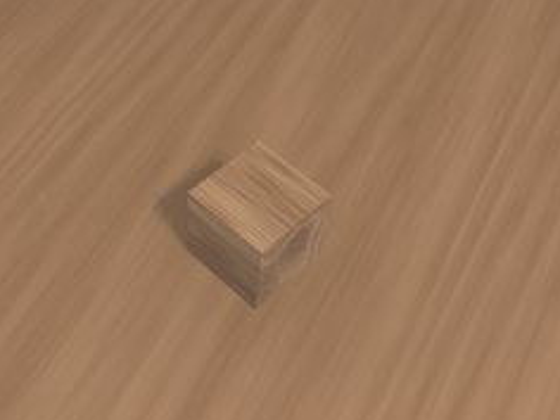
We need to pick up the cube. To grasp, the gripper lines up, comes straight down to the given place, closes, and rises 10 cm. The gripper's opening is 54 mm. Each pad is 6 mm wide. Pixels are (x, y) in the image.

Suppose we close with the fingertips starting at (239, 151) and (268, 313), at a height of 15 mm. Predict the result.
It's held firmly, and lifts cleanly.
